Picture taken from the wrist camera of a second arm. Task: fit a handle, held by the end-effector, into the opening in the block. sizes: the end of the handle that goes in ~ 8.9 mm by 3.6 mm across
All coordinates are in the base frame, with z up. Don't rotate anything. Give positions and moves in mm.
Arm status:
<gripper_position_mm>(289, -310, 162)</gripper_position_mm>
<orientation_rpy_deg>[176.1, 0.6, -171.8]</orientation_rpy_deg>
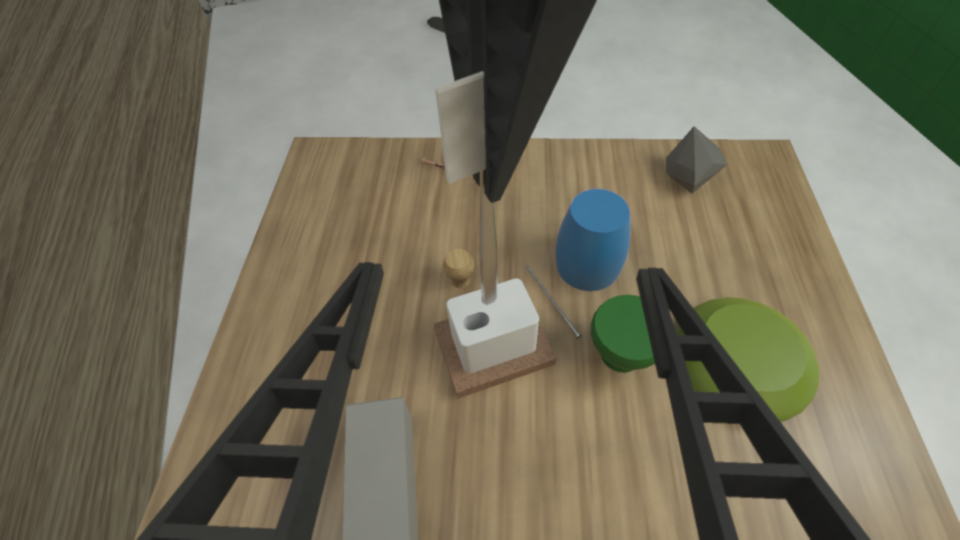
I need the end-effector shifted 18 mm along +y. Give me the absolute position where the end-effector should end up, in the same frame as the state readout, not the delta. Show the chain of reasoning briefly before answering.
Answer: Now at (289, -310, 162)
Move by (0, 18, 0)
x: 289 + 0 = 289
y: -310 + 18 = -292
z: 162 + 0 = 162
So: (289, -292, 162)
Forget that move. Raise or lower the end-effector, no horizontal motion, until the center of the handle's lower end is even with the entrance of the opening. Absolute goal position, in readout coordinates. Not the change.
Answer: (289, -310, 138)
